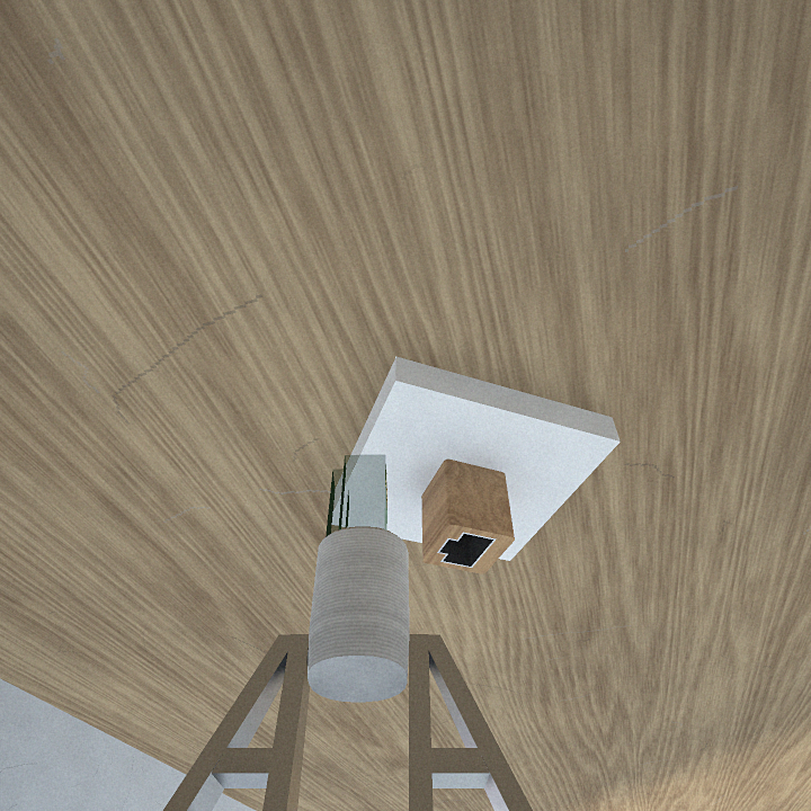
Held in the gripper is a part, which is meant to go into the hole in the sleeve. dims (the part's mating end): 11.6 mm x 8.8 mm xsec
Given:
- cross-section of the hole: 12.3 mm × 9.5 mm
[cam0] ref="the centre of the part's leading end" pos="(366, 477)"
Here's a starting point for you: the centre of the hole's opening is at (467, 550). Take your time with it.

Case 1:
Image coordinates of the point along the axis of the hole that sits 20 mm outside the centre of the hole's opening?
(474, 636)
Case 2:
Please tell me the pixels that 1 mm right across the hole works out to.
4.4
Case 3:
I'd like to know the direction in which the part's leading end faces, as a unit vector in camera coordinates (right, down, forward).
[-0.02, -0.66, 0.75]
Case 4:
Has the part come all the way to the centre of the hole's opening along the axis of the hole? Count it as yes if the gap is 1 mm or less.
No
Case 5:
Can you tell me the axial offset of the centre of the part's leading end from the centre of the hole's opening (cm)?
1.09
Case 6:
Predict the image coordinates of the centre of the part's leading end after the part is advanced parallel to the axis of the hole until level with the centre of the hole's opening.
(369, 430)
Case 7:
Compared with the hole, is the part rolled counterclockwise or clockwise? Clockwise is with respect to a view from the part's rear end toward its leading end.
Counterclockwise
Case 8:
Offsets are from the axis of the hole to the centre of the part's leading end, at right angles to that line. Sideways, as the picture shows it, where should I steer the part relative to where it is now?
Further right
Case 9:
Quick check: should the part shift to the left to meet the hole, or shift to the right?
It should shift to the right.
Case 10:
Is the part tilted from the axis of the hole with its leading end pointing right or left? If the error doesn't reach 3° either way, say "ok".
ok
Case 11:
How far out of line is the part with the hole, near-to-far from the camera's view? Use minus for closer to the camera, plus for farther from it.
-40.9 mm
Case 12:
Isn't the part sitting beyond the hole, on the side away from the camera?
No
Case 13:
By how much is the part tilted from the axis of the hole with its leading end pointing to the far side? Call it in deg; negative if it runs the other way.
+3
